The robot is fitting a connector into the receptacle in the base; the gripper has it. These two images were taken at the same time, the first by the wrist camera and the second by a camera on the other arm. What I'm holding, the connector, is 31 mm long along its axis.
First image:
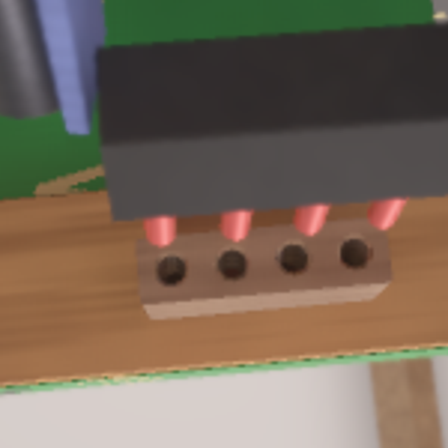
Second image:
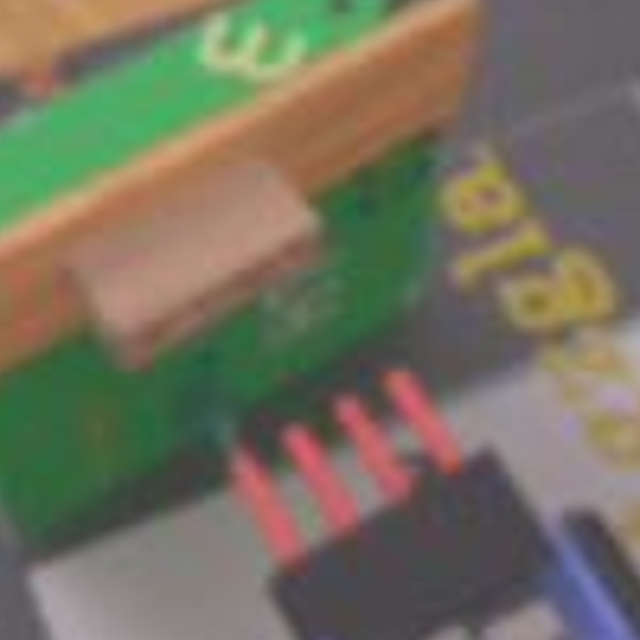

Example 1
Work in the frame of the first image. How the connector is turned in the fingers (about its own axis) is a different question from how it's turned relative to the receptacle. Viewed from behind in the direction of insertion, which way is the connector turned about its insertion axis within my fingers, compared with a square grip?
Anticlockwise
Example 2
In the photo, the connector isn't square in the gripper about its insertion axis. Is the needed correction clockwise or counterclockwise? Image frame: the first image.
Clockwise
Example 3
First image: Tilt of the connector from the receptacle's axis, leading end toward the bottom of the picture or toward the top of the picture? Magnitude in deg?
Down, 9°
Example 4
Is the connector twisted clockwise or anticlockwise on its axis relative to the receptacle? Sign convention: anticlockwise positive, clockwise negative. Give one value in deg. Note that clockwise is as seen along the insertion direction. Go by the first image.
0
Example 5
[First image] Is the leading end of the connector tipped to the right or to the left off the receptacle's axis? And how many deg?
Left, 2°
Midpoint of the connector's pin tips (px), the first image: (271, 223)
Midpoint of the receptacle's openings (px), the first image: (263, 260)
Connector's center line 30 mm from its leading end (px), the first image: (304, 82)
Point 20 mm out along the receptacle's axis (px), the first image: (270, 227)
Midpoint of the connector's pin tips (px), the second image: (318, 418)
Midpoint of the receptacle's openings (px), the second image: (223, 295)
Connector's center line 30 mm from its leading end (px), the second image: (445, 623)
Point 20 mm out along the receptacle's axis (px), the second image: (307, 404)
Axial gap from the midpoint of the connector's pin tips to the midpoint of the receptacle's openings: 2.3 cm
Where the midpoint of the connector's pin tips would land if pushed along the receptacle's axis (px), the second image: (224, 294)
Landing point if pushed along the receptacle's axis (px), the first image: (262, 261)
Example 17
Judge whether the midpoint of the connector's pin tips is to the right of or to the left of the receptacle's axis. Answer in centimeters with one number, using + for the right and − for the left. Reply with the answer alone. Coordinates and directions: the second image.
0.0
